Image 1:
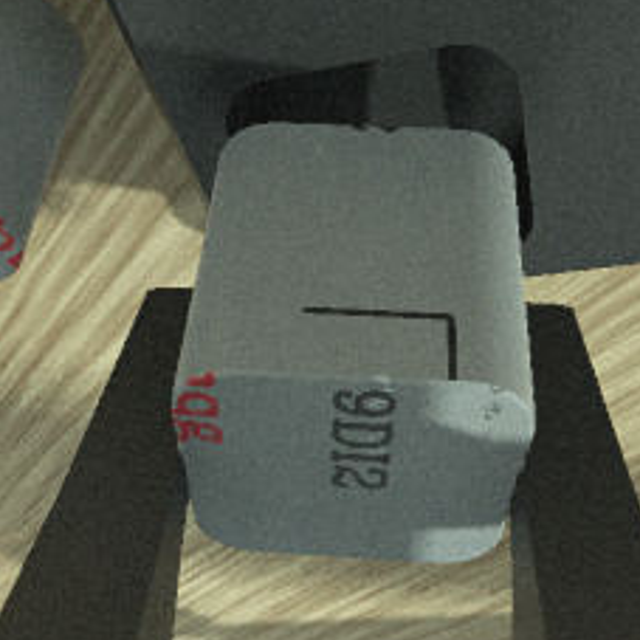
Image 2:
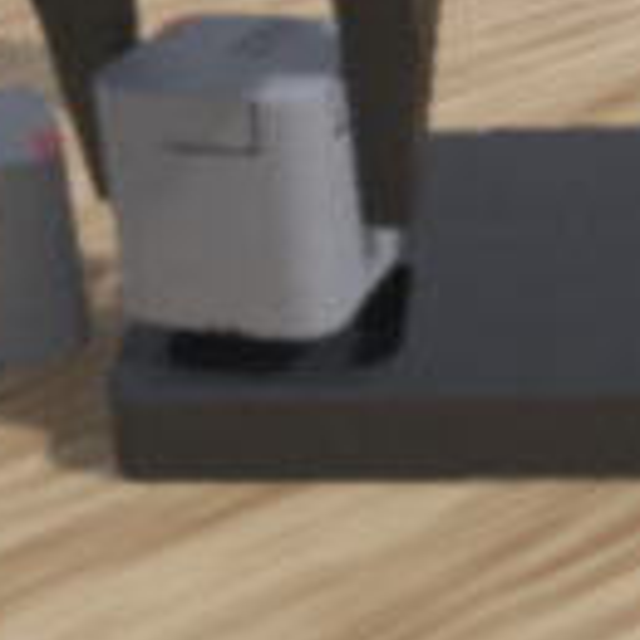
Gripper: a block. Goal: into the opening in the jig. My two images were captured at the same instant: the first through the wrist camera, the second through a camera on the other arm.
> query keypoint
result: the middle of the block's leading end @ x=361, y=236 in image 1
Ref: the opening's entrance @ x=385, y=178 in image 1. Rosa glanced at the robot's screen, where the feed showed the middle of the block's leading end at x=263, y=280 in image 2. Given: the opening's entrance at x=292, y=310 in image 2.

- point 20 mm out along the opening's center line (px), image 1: x=381, y=319
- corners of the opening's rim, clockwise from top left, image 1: x=208, y=90, x=514, y=32, x=537, y=254, x=290, y=286
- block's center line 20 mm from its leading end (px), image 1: x=353, y=380
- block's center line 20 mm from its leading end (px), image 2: x=249, y=138
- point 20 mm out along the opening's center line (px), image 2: x=278, y=173
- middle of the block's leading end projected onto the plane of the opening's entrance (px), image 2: x=267, y=319
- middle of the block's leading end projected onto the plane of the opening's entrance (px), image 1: x=363, y=198

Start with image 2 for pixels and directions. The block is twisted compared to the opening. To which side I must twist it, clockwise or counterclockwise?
Counterclockwise

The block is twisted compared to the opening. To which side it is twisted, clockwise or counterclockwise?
Clockwise

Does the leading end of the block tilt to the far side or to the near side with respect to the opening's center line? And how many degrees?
2 degrees to the near side

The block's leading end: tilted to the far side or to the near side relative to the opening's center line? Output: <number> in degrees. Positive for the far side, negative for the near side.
-2

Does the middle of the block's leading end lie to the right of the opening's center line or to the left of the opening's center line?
left

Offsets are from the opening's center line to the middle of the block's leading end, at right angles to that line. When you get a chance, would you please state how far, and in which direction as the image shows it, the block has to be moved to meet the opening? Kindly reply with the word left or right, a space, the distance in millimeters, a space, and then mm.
right 3.4 mm

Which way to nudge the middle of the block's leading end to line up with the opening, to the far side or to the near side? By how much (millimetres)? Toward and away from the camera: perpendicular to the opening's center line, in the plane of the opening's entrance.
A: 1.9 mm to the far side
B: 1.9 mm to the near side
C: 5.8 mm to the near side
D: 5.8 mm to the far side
A

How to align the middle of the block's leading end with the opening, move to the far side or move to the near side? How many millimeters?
1.9 mm to the far side

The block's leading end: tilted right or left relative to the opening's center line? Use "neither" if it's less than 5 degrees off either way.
neither

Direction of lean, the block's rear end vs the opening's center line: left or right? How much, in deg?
1 degree right
